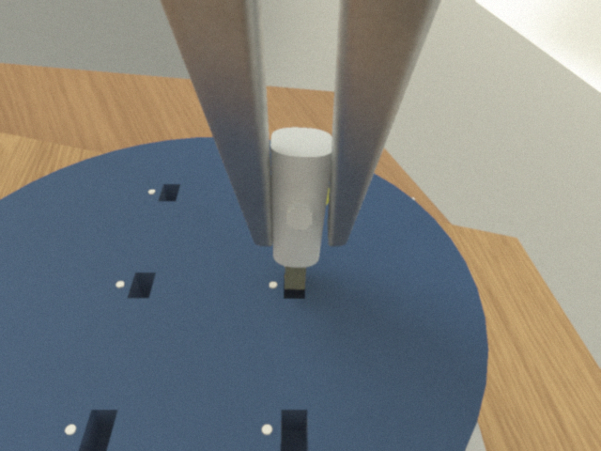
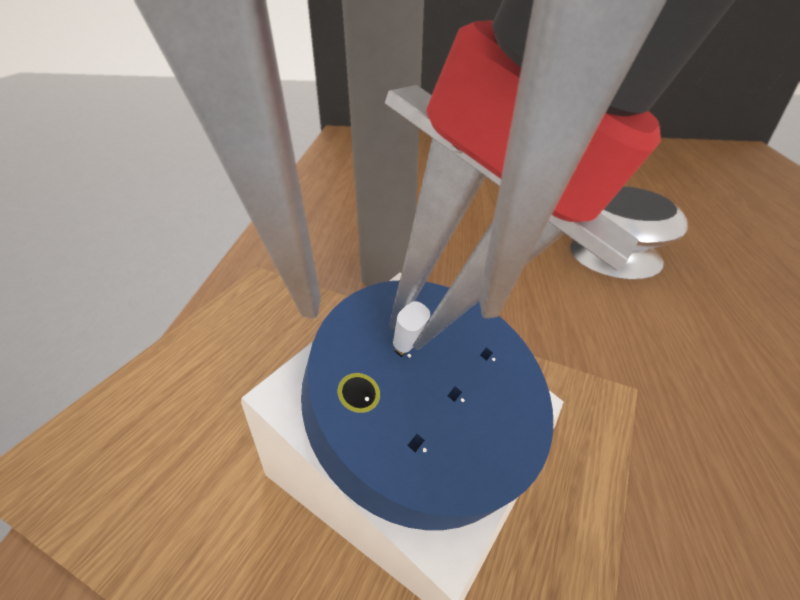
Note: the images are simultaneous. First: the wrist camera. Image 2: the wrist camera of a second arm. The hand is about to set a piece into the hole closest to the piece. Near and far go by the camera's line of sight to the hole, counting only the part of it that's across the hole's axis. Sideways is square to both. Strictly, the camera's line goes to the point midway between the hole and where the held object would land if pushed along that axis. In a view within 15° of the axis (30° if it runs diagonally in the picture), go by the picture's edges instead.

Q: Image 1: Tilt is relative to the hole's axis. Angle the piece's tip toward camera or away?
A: away
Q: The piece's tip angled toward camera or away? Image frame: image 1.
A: toward
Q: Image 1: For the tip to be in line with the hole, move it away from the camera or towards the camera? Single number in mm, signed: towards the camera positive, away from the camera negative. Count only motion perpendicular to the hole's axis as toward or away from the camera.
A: 0
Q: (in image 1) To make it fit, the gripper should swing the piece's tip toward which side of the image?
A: Right
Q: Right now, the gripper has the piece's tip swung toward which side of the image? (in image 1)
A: Left
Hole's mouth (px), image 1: (294, 285)
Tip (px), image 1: (294, 279)
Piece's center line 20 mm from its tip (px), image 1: (298, 211)
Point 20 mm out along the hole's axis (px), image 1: (294, 228)
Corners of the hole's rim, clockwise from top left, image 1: (284, 273), (304, 273), (305, 298), (283, 298)
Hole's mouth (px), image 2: (402, 349)
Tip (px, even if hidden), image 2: (403, 347)
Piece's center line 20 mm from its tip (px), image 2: (408, 332)
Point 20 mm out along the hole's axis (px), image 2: (412, 331)
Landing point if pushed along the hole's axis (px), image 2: (401, 349)
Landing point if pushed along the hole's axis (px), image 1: (294, 285)
